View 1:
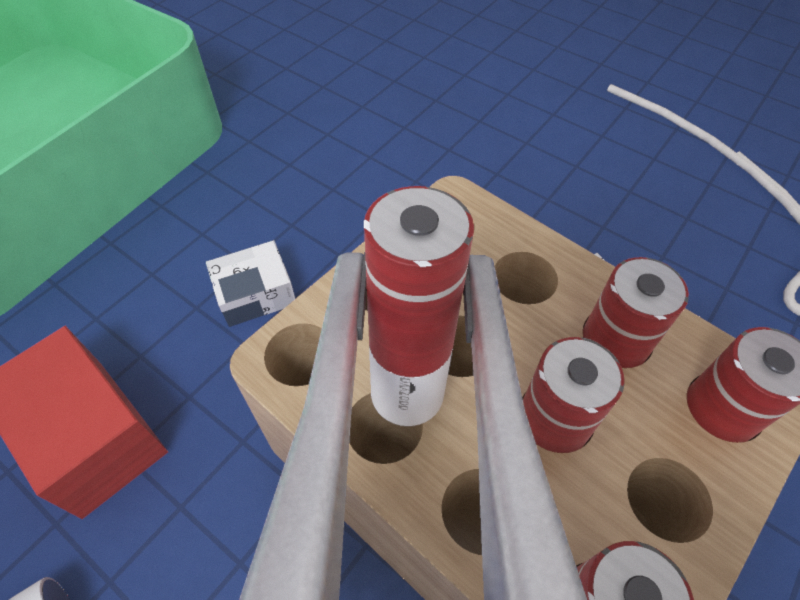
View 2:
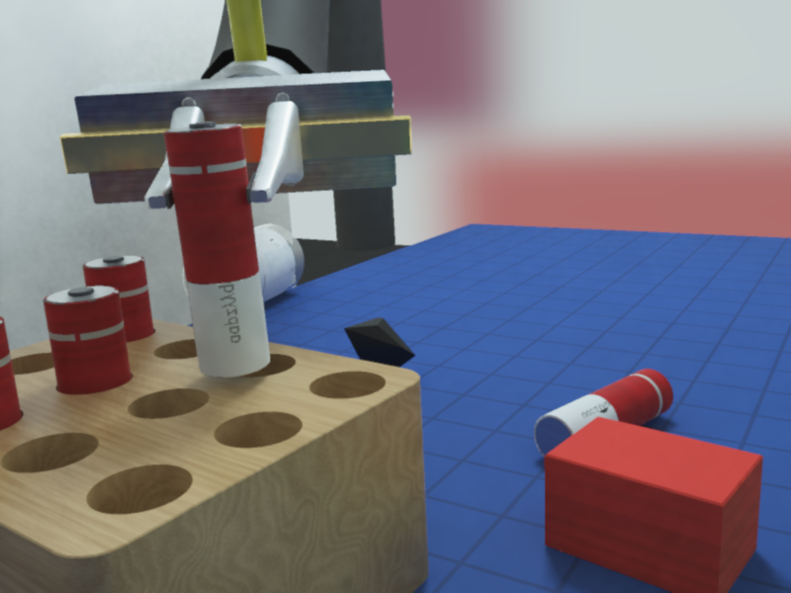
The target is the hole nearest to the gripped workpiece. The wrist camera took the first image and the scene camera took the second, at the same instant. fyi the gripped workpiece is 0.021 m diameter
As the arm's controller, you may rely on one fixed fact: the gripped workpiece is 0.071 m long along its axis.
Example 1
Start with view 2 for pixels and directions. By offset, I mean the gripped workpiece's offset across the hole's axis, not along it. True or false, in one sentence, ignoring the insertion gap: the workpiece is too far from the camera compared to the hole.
False, it is not too far from the camera.
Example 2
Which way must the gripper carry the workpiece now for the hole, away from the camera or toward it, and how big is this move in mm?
Away from the camera, 7.8 mm.
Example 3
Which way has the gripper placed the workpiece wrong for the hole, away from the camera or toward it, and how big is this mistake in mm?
Toward the camera, 7.8 mm.
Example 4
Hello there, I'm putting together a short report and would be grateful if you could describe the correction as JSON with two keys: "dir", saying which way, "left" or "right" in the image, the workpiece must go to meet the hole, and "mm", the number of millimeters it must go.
{"dir": "right", "mm": 7.6}
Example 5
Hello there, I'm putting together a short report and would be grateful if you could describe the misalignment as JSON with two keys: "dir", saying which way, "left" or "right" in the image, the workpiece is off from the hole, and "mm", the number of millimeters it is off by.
{"dir": "left", "mm": 7.6}
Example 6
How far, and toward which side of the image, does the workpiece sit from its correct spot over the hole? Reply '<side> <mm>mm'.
left 7.6mm
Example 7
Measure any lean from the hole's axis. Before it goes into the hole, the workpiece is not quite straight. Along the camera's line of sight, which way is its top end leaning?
Toward the camera
